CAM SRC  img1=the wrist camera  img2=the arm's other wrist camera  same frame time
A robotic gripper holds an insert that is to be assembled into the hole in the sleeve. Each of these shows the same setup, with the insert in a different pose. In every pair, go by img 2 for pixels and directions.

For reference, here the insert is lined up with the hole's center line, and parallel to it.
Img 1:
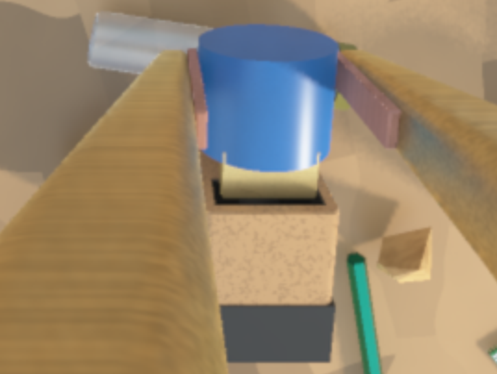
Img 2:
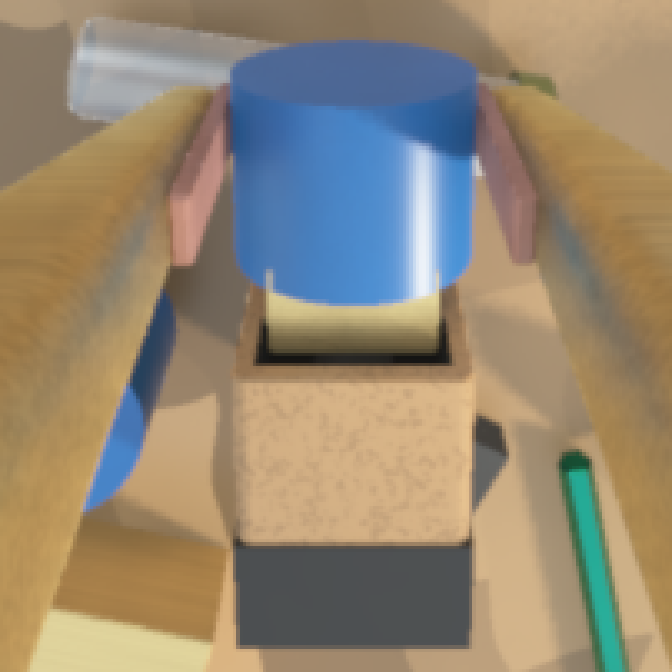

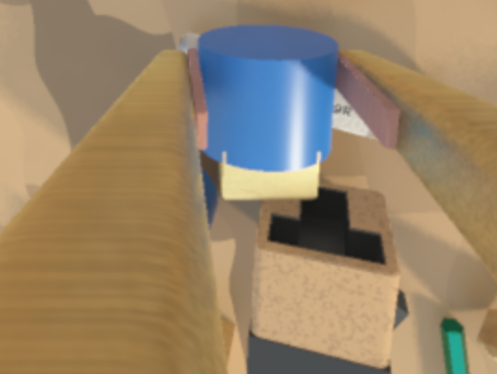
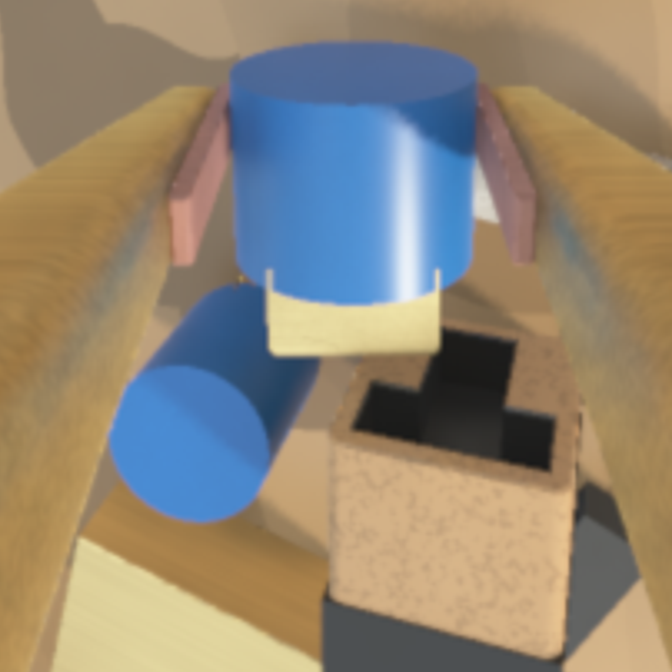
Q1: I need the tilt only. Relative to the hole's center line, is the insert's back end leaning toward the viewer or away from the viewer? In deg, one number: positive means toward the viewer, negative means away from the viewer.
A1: -0.7

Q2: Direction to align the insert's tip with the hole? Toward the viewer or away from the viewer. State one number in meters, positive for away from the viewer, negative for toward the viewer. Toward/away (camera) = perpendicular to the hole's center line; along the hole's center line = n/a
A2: -0.0036

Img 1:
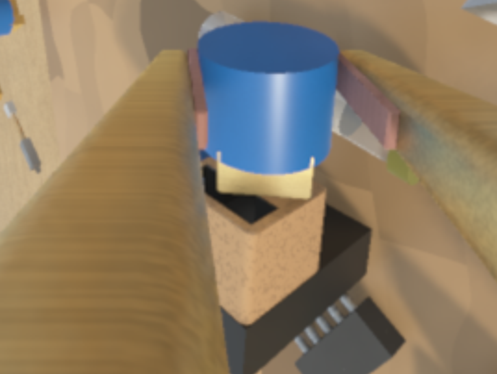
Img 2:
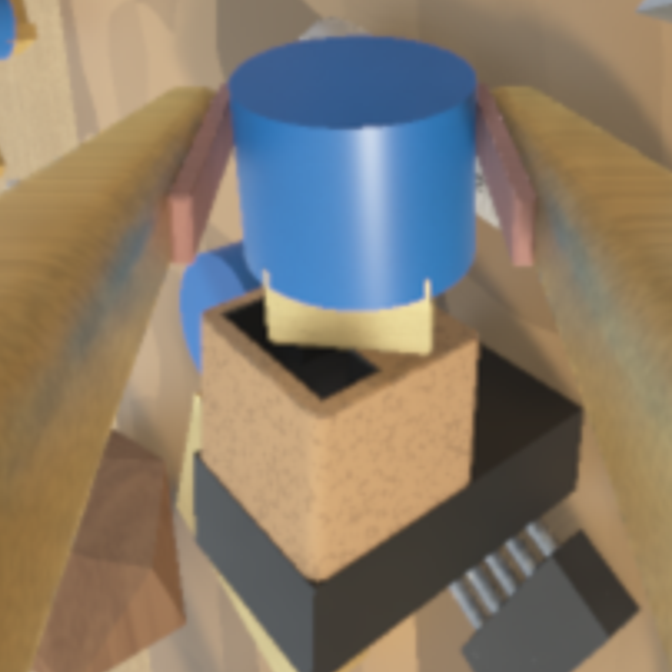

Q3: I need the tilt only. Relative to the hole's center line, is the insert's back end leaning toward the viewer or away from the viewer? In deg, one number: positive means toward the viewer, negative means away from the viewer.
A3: 8.3

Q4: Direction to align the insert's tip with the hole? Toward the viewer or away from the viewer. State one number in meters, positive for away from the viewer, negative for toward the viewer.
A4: 0.0027
